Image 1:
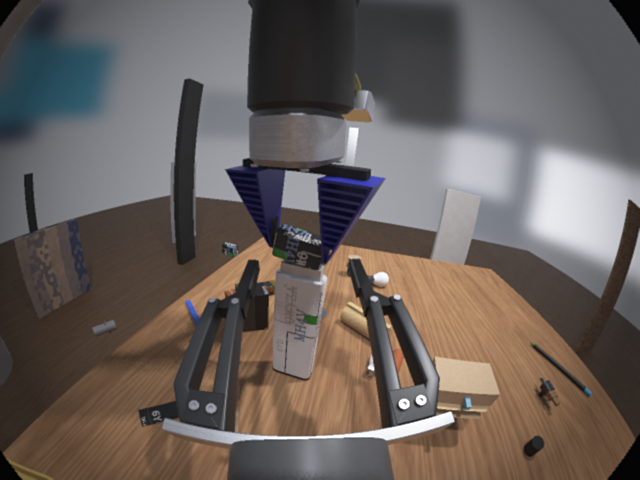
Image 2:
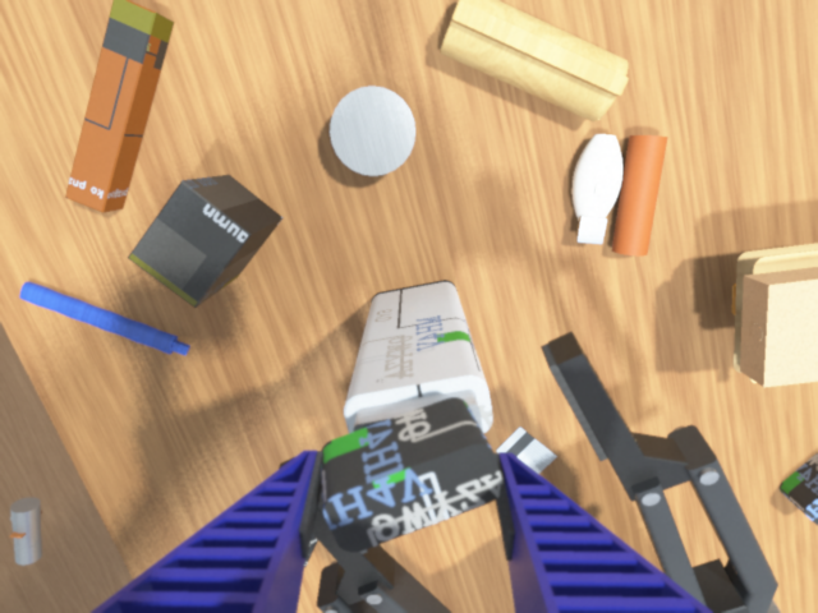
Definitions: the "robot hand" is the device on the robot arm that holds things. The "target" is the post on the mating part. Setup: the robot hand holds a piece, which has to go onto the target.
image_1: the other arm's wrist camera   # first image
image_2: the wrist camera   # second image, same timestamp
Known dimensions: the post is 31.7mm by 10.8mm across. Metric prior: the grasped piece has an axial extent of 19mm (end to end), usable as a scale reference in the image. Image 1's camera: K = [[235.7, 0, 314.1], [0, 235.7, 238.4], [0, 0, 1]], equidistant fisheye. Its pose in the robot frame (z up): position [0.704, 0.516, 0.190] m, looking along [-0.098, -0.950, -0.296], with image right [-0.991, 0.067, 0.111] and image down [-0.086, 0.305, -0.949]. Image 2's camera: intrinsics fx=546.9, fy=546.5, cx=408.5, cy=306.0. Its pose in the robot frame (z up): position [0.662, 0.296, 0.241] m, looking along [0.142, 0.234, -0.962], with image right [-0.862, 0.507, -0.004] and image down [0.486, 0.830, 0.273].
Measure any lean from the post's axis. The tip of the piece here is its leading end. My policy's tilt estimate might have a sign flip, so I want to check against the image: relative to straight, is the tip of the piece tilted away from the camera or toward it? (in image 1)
The tip is tilted away from the camera.

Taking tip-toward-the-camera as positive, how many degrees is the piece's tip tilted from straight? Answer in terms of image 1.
-10 degrees

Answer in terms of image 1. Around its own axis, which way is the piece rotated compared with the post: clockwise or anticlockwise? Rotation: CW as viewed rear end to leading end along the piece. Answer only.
anticlockwise

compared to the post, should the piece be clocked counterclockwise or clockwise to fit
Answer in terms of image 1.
clockwise

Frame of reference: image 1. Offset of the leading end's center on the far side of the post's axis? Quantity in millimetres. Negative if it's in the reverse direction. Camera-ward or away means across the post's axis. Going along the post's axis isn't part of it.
1.5

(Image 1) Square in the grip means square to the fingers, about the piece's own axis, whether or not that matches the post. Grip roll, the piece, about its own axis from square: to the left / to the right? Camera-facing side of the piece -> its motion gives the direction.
right

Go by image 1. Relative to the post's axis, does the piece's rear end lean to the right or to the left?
right
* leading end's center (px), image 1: (297, 257)
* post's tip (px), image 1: (302, 264)
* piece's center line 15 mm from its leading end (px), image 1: (301, 240)
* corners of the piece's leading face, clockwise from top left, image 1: (277, 245), (322, 260), (319, 271), (270, 255)
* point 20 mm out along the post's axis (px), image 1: (305, 238)
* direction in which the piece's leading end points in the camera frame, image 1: [-0.24, 0.86, 0.44]
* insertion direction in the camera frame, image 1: [-0.11, 0.95, 0.30]
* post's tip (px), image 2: (418, 433)
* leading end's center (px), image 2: (400, 444)
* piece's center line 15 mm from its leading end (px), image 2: (411, 485)
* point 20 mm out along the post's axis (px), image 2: (420, 479)
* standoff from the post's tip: 4.2 mm
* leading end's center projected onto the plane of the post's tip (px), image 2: (400, 436)
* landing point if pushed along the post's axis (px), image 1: (296, 262)

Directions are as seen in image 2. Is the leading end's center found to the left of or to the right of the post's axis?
left
